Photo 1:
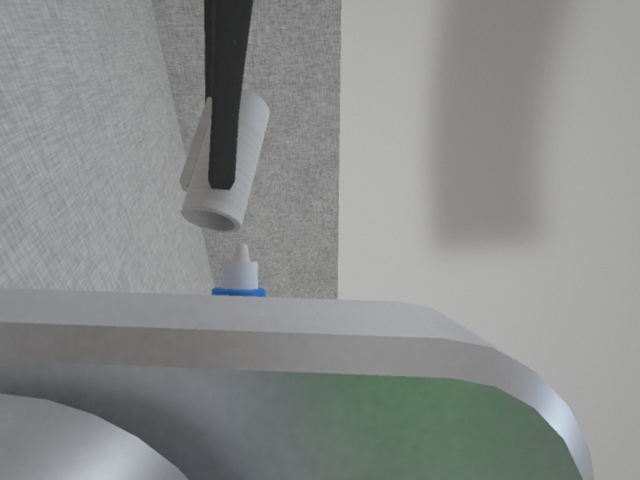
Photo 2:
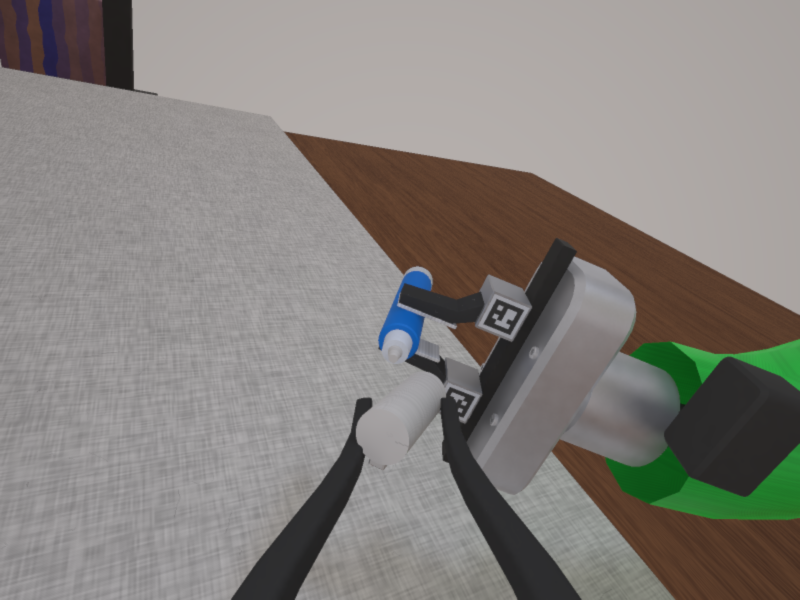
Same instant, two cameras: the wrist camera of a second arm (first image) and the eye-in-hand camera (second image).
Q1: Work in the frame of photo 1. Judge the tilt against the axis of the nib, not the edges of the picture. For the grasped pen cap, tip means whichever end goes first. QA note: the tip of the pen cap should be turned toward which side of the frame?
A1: Right
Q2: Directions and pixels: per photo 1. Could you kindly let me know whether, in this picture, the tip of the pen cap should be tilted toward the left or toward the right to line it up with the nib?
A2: The tip should be tilted toward the right.
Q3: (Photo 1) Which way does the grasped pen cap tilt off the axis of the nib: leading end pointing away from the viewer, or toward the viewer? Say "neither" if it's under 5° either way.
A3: Toward
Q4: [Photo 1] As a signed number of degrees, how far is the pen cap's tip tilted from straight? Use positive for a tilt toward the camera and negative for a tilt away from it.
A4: +15°
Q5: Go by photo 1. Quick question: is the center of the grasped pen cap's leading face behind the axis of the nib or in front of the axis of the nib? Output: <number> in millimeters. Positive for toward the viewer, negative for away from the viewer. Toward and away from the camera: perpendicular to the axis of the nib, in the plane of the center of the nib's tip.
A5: 13.0
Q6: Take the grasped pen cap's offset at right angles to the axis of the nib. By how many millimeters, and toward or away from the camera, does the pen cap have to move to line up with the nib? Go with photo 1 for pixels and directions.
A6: 13.0 mm away from the camera.
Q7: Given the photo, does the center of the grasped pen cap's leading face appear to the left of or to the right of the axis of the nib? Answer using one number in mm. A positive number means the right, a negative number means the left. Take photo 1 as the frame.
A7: -8.5
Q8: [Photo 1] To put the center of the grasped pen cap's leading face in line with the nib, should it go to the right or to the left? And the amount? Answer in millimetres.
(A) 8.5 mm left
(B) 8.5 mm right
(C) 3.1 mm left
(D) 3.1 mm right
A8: B
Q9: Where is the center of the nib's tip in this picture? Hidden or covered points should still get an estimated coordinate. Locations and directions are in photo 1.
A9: [241, 244]
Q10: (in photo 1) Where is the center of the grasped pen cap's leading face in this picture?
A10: [211, 220]
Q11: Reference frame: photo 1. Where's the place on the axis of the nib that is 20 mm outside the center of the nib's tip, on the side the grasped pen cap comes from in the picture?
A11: [244, 179]
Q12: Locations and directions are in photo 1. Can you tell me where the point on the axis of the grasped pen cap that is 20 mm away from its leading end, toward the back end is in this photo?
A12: [229, 157]
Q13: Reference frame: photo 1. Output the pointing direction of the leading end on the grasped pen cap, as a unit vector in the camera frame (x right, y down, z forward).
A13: [-0.15, 0.92, -0.36]
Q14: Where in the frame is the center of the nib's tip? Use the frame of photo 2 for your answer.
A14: [393, 358]
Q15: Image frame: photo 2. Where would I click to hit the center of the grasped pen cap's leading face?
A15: [424, 393]
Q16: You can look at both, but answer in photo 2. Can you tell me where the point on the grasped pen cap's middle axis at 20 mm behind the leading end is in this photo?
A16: [404, 413]
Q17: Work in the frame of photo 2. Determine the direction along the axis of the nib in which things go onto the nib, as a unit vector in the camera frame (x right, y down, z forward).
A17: [0.12, -0.33, 0.94]
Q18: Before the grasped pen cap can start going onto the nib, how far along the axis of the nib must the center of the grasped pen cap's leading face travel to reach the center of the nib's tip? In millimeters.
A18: 5.1 mm
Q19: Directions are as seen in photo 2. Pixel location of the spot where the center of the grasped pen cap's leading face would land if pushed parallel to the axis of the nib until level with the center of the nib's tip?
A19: [425, 385]
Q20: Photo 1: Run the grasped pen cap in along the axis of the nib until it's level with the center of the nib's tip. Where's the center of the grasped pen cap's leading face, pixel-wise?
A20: [210, 240]
